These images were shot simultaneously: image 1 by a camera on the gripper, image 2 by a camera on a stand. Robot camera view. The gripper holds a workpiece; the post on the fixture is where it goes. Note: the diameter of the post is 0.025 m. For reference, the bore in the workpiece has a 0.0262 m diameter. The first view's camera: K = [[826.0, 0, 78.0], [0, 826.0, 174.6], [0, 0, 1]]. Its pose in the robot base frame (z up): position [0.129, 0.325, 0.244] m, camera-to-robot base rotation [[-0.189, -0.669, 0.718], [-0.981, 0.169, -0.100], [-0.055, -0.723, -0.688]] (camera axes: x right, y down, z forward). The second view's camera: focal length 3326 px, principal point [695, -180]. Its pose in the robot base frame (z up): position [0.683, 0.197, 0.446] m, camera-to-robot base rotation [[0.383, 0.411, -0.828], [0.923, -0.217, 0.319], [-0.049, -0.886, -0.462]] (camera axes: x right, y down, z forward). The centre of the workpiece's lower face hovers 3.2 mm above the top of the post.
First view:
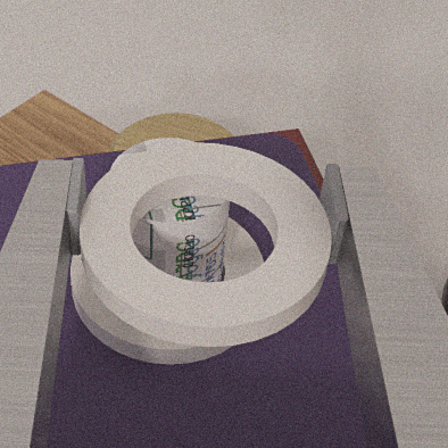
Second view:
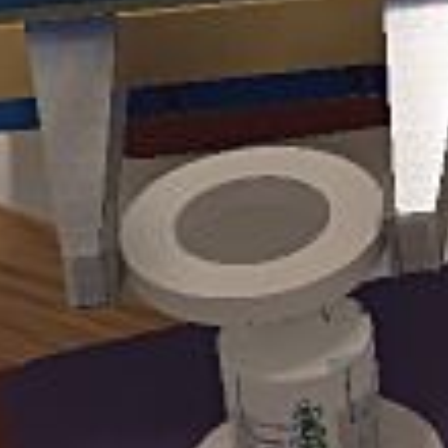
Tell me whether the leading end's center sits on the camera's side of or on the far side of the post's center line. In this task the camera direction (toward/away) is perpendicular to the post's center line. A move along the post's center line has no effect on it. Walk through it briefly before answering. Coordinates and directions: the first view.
The first view: leading end at [201, 246], post at [169, 178]
The second view: leading end at [256, 247], post at [294, 334]
Let g be the gap along the axis, d the offset away from the first view's camera, and s the offset to the right in the first view
s ≈ 6.7 mm
In the first view it looks -12.3 mm out along the axis: 0.72 g + 0.69 d - 0.02 s = -12.3
In the second view it looks 15.1 mm out along the axis: 0.81 g - 0.58 d + 0.06 s = 15.1
Solving: g = 3.2 mm, d = -20.9 mm
Final answer: Camera's side
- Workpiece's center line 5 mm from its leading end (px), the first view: [203, 227]
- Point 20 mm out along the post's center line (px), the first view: [171, 101]
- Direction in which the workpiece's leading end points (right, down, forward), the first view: [0.05, 0.72, 0.69]
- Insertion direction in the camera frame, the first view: [0.05, 0.72, 0.69]
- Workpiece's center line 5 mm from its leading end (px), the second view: [252, 223]
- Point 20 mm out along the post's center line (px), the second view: [281, 231]
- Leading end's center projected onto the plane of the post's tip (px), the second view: [258, 263]
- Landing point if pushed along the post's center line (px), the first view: [200, 257]
